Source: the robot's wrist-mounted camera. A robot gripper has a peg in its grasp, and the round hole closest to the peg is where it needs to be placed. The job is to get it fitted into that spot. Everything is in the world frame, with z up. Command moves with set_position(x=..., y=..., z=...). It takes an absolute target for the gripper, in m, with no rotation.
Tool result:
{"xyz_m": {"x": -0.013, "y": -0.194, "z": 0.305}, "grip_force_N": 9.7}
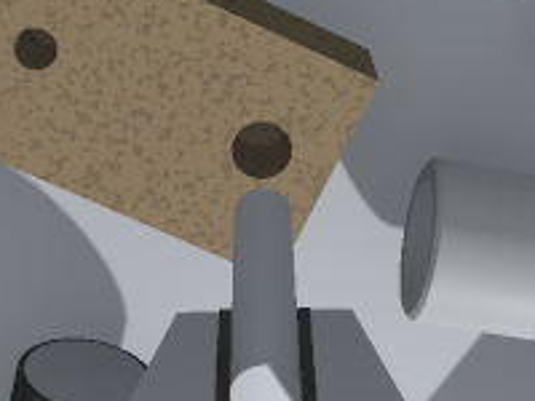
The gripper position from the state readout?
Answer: {"x": -0.013, "y": -0.194, "z": 0.305}
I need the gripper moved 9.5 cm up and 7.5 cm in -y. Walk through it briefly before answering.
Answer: Now at {"x": -0.013, "y": -0.194, "z": 0.305}
Move by {"x": 0.000, "y": -0.075, "z": 0.095}
x: -0.013 + 0.000 = -0.013
y: -0.194 - 0.075 = -0.269
z: 0.305 + 0.095 = 0.400
Answer: set_position(x=-0.013, y=-0.269, z=0.400)
